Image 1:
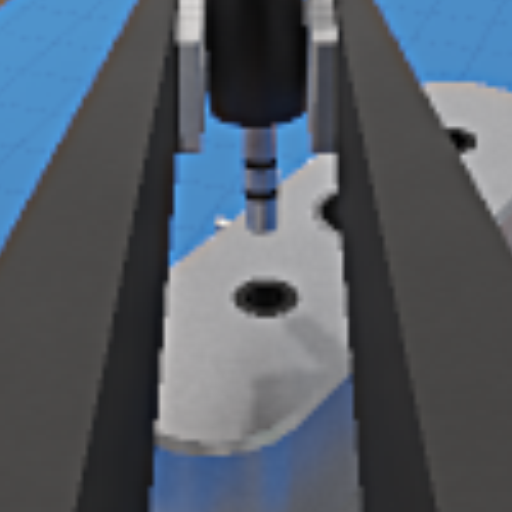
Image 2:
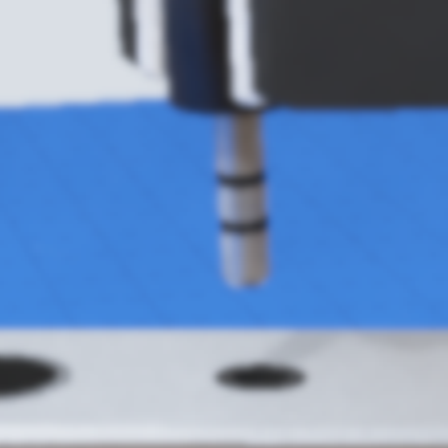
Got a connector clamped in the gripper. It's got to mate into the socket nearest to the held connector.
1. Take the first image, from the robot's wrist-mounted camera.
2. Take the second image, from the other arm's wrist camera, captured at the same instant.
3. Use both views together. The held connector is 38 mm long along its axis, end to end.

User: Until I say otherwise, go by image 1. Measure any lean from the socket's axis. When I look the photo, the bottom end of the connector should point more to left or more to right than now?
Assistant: left

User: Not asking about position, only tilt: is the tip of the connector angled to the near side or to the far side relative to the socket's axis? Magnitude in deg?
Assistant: Near side, 4°

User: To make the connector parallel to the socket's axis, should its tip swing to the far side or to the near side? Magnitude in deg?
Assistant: Far side, 4°

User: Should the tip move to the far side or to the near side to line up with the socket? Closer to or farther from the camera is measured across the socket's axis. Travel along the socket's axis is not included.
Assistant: Near side
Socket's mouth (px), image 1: (265, 297)
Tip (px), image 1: (262, 229)
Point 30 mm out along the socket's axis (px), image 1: (266, 40)
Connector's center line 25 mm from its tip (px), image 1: (254, 4)
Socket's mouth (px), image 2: (260, 377)
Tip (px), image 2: (247, 282)
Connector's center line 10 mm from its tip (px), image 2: (239, 150)
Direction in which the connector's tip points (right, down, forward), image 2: [0.07, 0.97, 0.25]
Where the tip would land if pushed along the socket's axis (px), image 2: (248, 381)
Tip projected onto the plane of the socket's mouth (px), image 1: (262, 290)

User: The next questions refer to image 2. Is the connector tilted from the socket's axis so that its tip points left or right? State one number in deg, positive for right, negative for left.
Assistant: 2
